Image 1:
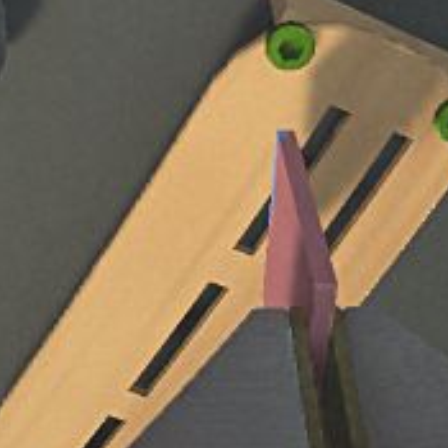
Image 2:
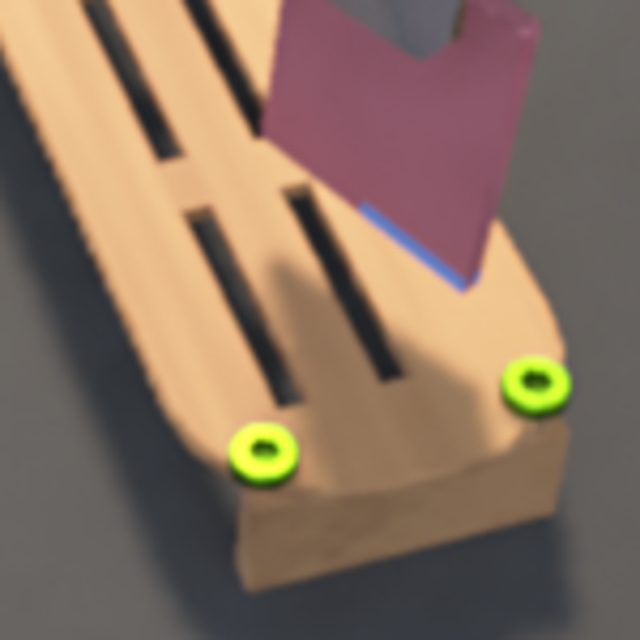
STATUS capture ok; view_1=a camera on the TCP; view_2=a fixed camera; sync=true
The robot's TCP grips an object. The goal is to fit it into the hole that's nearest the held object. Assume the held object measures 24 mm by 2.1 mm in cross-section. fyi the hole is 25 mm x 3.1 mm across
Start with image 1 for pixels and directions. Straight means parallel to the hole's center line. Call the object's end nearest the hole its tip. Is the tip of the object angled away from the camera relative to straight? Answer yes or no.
yes

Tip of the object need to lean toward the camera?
Yes

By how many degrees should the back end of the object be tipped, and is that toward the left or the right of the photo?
2°, toward the left.

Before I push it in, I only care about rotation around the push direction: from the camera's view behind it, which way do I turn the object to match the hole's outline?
Clockwise

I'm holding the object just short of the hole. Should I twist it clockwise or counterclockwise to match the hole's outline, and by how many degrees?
Clockwise, 25 degrees.
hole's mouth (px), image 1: (290, 184)
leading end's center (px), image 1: (278, 216)
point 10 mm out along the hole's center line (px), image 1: (298, 229)
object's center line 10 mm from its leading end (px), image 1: (287, 261)
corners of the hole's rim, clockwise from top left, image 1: (330, 104), (351, 113), (252, 256), (232, 248)
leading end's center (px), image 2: (367, 210)
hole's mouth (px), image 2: (343, 279)
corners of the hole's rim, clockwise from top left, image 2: (277, 187), (309, 180), (414, 376), (380, 385)
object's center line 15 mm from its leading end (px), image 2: (389, 93)
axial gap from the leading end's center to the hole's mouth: 7.3 mm
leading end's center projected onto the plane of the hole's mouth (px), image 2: (361, 267)
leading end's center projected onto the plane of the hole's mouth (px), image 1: (273, 184)

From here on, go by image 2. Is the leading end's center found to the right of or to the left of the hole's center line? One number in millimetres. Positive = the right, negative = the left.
1.4

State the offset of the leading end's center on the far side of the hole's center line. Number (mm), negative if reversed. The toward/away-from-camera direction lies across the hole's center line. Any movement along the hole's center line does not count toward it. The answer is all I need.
1.7

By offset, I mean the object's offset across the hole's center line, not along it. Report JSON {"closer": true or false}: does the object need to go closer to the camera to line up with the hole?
{"closer": true}
